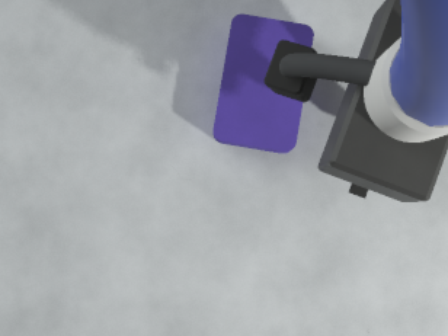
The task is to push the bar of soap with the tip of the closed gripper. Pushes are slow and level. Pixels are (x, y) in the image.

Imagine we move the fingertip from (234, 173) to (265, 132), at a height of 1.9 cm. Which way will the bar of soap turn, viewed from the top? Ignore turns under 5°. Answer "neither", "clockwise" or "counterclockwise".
counterclockwise
